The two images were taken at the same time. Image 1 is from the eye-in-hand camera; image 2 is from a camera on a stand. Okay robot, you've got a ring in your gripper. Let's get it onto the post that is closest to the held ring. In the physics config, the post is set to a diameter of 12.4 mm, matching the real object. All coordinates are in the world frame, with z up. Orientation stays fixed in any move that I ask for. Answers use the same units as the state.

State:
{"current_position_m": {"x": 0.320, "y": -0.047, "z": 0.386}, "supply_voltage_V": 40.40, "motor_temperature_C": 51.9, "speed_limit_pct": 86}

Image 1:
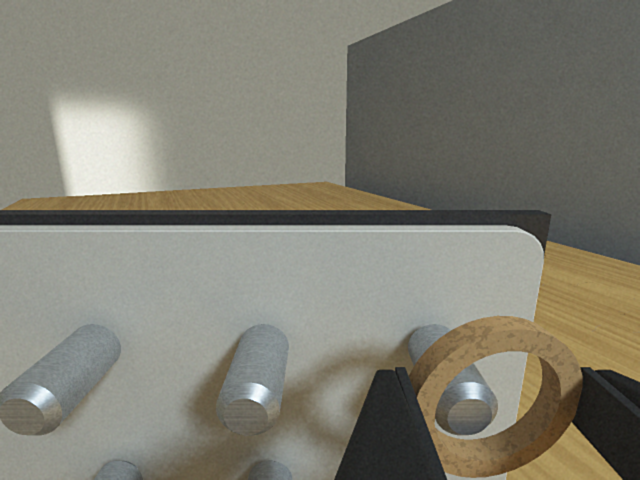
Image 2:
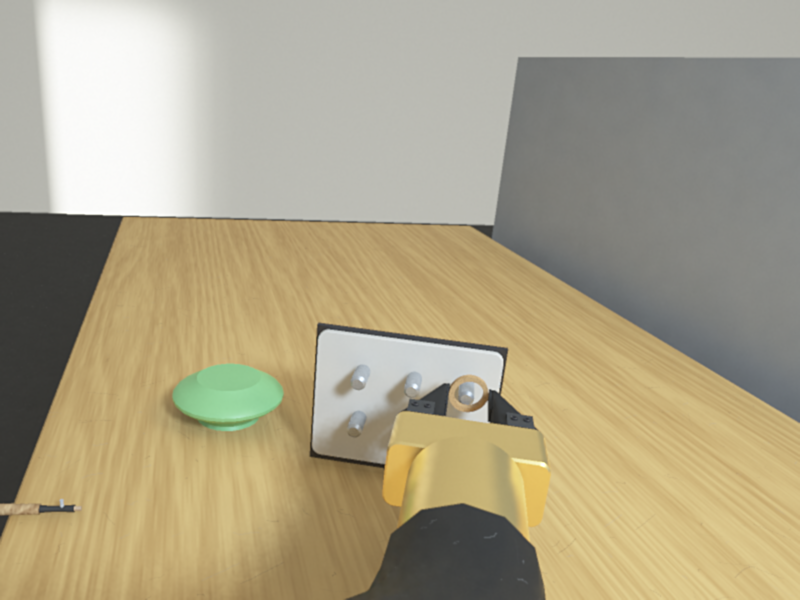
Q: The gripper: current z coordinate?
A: 0.386
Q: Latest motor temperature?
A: 51.9 C
